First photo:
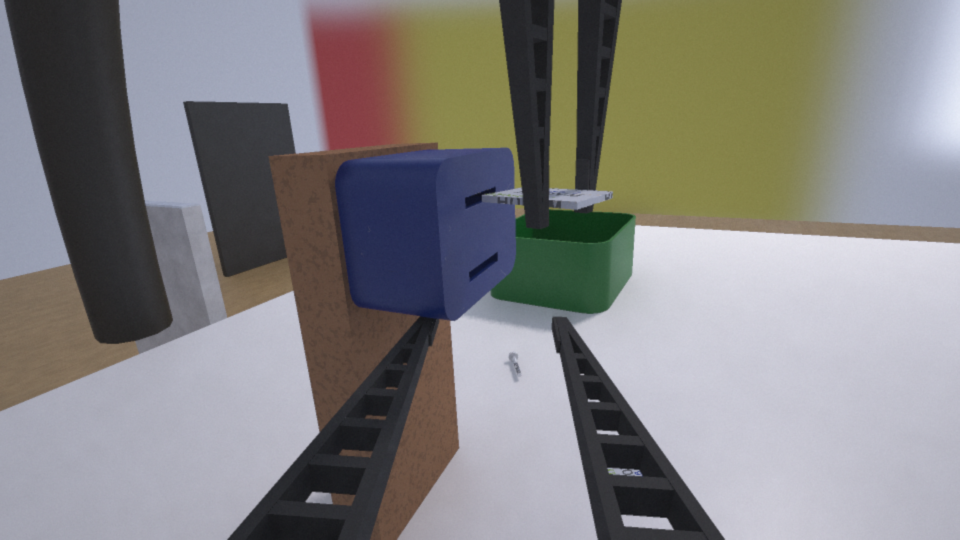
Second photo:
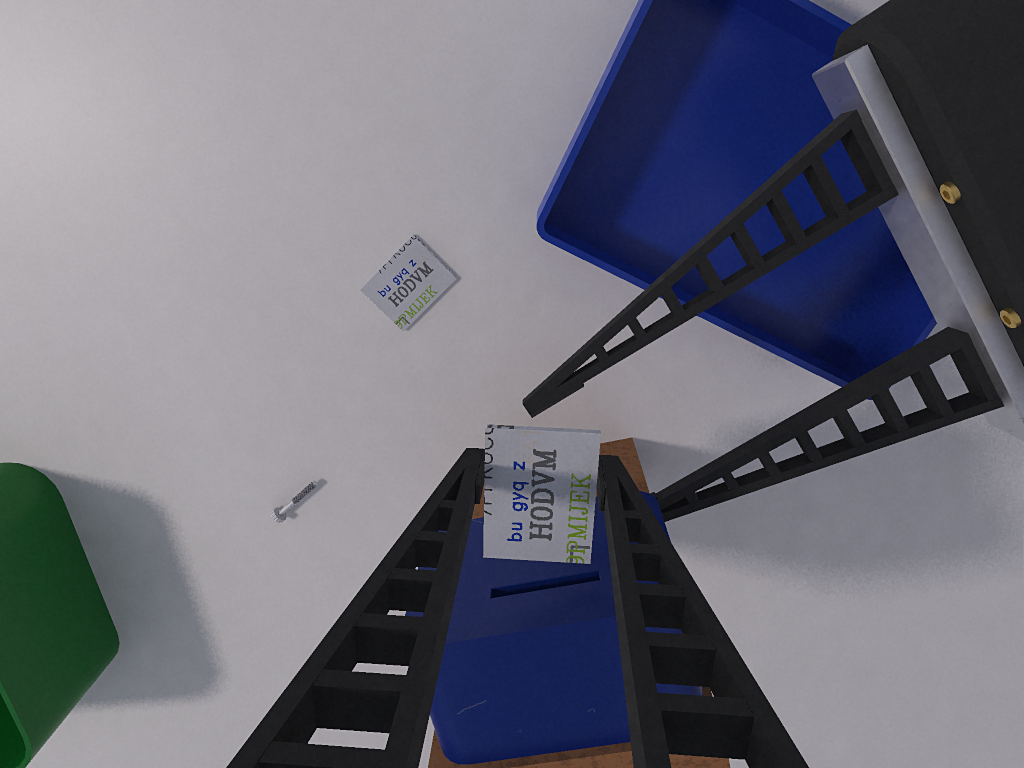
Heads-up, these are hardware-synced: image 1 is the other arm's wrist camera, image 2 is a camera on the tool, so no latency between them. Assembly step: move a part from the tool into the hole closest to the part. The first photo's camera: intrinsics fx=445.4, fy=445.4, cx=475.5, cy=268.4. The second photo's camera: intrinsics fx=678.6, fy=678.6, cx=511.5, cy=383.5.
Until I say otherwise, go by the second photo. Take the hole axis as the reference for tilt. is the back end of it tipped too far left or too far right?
right
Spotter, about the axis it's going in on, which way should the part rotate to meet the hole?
Counterclockwise
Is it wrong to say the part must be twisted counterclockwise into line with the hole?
No
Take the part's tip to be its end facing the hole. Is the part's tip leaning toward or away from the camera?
It's leaning away from the camera.
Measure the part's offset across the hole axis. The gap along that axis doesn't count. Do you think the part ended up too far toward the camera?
Yes
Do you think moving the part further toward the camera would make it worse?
Yes
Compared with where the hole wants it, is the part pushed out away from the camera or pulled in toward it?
Pulled in
